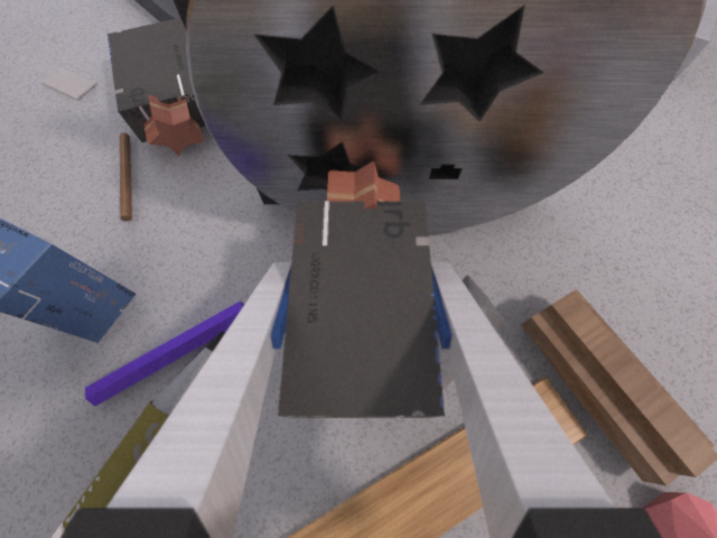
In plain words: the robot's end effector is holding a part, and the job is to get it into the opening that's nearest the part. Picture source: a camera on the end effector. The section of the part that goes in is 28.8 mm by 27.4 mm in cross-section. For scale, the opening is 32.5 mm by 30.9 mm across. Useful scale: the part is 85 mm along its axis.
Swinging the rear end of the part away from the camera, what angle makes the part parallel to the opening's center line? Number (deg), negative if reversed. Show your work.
If it were straight, the part would be seen about 52° from end-on
It's seen about 52° from end-on
Its rear end leans 52 - 52 = 0°
Answer: 0

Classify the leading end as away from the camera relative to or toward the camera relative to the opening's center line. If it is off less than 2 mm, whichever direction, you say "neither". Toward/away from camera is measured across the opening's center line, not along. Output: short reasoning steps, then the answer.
Leading end at [361, 184], opening at [330, 174]
Gap along the axis ≈ 2.5 mm
Pushed straight in, it lands at [361, 179]
Its miss has a component of 4.6 px away from the camera
Scale that way ≈ 1.63 px/mm
Offset = 4.6 / 1.63 = 2.8 mm
Answer: Away

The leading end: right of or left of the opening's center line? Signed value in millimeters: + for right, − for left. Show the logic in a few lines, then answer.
Leading end at [361, 184], opening at [330, 174]
Gap along the axis ≈ 2.5 mm
Pushed straight in, it lands at [361, 179]
Its miss has a component of 31.0 px right
Scale that way ≈ 2.53 px/mm
Offset = 31.0 / 2.53 = 12.3 mm
Answer: 12.3
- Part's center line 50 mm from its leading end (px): [361, 304]
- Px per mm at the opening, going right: 2.6
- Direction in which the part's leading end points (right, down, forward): [0.00, -0.91, 0.41]
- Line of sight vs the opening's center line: 51°
